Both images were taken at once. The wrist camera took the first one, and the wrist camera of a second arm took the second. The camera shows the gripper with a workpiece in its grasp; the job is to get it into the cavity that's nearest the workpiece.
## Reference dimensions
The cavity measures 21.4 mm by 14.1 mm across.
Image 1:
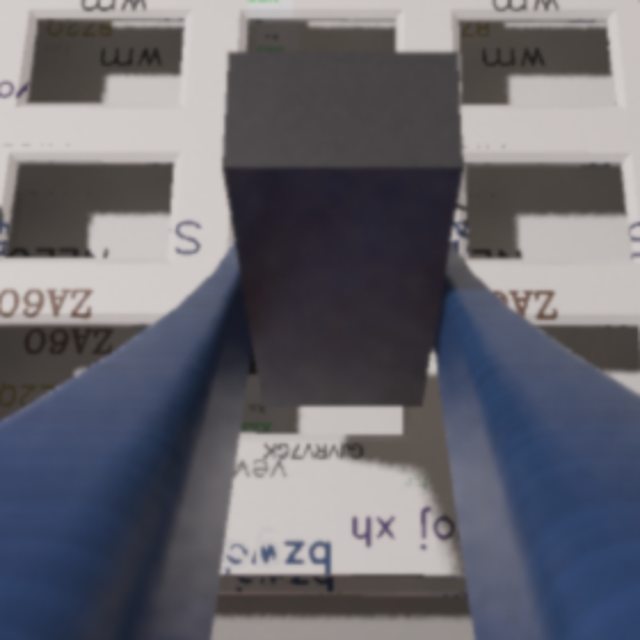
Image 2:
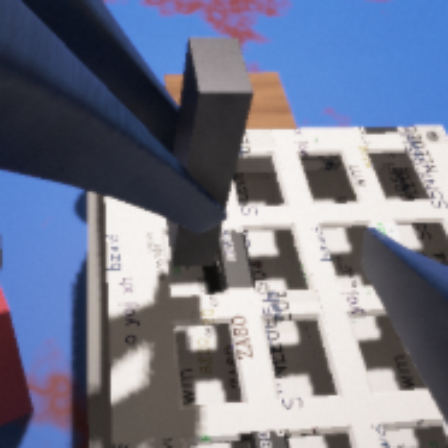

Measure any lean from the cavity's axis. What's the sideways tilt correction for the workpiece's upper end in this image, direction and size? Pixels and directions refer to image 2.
Left, 2.4°
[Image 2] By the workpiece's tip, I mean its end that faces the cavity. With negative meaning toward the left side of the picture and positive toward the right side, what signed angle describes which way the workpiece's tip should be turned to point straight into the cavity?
+2.4°
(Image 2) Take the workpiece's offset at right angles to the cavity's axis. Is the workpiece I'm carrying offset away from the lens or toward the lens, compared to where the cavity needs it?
It's offset toward the lens.
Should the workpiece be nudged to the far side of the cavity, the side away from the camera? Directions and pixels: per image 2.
Yes
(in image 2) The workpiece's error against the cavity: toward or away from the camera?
Toward
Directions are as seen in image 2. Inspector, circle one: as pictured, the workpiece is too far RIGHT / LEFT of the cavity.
Left
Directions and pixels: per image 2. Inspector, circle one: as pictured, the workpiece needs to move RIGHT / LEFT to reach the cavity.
Right
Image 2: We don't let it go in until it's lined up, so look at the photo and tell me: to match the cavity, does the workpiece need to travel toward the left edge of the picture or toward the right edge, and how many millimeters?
Toward the right edge, 2.1 mm
